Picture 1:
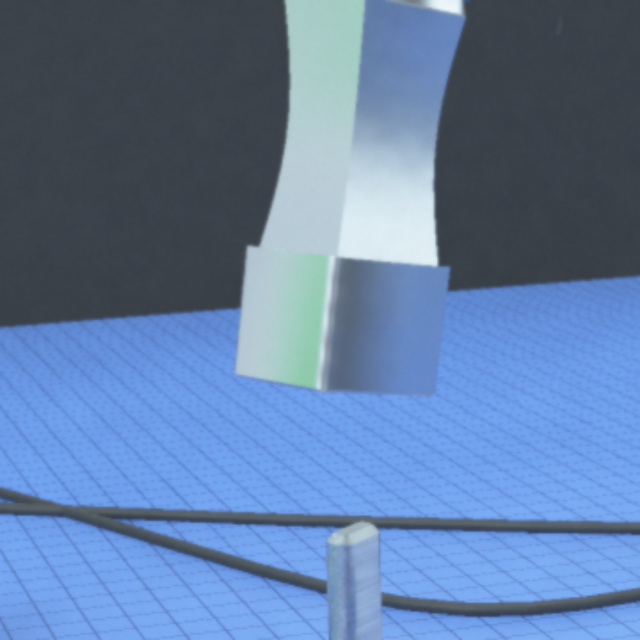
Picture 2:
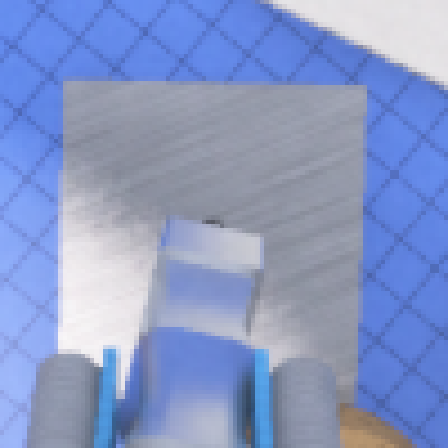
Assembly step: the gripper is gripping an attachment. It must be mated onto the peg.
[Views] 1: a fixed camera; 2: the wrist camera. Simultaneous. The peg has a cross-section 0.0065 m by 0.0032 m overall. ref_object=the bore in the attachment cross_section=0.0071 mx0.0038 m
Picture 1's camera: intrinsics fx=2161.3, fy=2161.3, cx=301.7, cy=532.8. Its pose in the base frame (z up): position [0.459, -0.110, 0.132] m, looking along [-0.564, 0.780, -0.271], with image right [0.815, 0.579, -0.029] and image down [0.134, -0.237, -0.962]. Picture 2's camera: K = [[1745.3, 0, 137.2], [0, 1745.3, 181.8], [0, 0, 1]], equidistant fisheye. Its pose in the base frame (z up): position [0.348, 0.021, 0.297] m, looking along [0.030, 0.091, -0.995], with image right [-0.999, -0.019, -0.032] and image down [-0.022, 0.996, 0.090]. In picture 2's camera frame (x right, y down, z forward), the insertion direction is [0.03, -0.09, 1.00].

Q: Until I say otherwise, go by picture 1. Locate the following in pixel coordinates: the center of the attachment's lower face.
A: (335, 386)

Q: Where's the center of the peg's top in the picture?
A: (352, 528)

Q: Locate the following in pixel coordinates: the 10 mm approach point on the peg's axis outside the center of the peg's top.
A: (350, 428)

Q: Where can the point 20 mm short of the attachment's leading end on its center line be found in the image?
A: (358, 169)

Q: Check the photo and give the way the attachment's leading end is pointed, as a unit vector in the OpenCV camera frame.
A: [-0.10, 0.98, 0.14]

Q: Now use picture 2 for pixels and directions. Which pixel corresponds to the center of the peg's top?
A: (216, 310)

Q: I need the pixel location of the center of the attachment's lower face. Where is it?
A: (201, 285)

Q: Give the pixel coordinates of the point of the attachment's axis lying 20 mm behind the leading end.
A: (195, 345)

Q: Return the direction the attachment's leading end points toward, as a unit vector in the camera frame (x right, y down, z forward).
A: [0.07, -0.27, 0.96]

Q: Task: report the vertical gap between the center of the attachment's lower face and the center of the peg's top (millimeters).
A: 15.4

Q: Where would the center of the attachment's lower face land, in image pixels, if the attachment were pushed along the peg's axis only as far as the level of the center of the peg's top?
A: (200, 267)

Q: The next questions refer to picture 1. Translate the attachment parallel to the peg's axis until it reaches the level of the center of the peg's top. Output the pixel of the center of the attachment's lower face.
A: (339, 545)

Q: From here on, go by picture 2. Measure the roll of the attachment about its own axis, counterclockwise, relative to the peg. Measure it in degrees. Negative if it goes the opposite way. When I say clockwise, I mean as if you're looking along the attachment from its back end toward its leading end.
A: -12

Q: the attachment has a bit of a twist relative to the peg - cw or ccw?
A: cw

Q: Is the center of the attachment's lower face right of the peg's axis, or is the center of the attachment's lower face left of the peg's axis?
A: left

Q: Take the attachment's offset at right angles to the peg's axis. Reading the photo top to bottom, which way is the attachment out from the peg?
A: Toward the top

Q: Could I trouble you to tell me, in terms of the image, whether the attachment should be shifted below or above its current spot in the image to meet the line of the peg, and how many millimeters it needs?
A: Below, 5.6 mm

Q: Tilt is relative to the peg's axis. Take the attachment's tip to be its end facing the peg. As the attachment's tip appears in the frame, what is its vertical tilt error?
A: Tip tilted up

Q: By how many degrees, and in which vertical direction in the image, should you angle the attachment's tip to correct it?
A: 11° down

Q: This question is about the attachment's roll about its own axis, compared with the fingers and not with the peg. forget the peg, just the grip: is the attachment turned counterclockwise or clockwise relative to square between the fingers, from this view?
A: clockwise

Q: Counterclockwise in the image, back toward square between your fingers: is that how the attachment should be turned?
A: Yes

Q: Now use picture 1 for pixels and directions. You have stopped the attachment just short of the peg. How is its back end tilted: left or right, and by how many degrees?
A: Right, 8°

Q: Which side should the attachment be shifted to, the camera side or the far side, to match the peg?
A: The far side, 5.8 mm.

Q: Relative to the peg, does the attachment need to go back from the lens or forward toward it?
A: Back from the lens, 5.8 mm.
